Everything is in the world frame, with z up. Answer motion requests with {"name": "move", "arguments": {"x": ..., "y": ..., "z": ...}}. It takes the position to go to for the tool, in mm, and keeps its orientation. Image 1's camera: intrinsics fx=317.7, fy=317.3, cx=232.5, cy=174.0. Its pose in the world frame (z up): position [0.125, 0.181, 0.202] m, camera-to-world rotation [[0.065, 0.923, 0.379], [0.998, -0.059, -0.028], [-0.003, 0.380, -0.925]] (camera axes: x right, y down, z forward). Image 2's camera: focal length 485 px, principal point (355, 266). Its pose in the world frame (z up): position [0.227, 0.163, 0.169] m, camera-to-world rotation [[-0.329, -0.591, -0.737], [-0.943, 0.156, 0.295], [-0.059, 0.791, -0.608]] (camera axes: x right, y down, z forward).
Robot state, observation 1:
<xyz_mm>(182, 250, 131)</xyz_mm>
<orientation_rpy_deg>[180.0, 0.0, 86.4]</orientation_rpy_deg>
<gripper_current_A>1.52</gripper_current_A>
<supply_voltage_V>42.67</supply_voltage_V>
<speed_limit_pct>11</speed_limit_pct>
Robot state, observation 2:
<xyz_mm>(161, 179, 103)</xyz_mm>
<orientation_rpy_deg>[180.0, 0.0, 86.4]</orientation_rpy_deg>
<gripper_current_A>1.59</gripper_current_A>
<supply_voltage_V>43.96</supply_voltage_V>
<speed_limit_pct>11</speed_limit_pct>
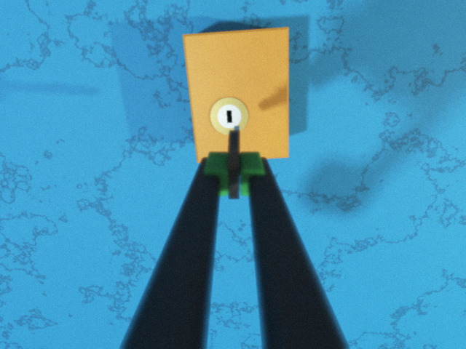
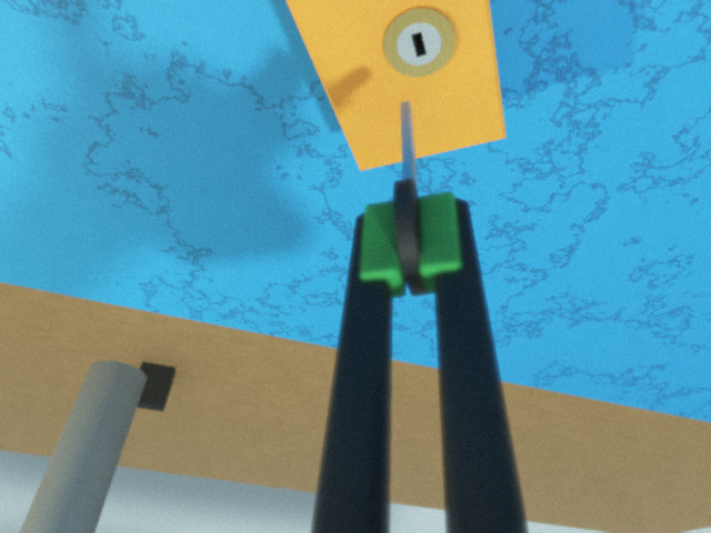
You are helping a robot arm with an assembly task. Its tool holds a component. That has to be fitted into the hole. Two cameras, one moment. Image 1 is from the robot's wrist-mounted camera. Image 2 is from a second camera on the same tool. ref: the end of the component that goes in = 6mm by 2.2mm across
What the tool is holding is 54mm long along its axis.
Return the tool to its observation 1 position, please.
{"name": "move", "arguments": {"x": 182, "y": 250, "z": 131}}
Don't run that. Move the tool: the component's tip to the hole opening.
{"name": "move", "arguments": {"x": 161, "y": 175, "z": 77}}
